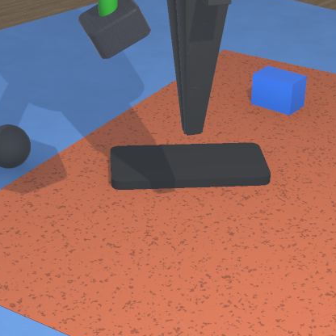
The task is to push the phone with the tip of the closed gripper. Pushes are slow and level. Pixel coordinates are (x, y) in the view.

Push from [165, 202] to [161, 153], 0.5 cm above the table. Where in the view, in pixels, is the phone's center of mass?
[188, 165]

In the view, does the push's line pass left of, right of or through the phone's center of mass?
Left of it

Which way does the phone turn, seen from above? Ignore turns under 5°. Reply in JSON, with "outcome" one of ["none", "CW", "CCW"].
{"outcome": "CW"}
